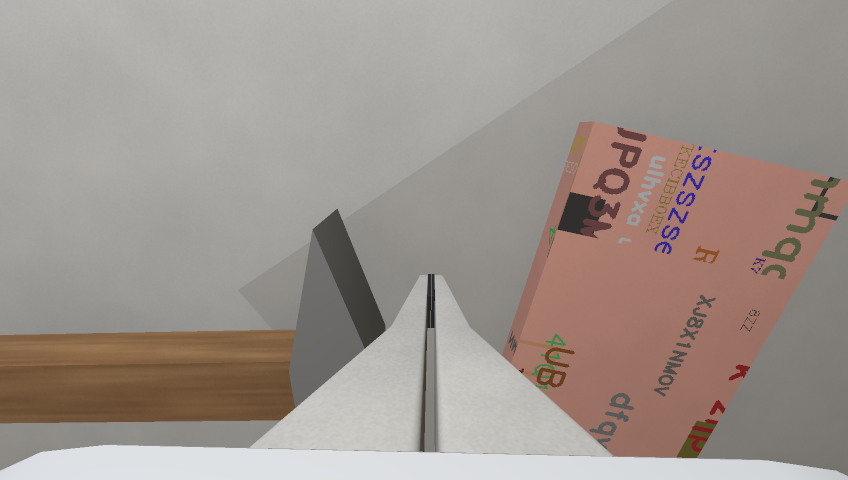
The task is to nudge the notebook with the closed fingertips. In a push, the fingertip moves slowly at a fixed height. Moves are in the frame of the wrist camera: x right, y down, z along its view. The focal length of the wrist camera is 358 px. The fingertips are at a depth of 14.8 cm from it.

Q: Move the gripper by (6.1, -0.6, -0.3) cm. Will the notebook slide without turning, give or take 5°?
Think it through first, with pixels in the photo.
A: The push goes from (431, 288) to (582, 275).
In the photo, it goes mostly right.
The center of mass is at (633, 329).
The push's line passes above the center of mass.
Pushing right, above the center of mass, turns it clockwise.
Answer: No.

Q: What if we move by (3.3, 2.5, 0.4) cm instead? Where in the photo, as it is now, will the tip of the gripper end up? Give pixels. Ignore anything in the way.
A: (509, 346)
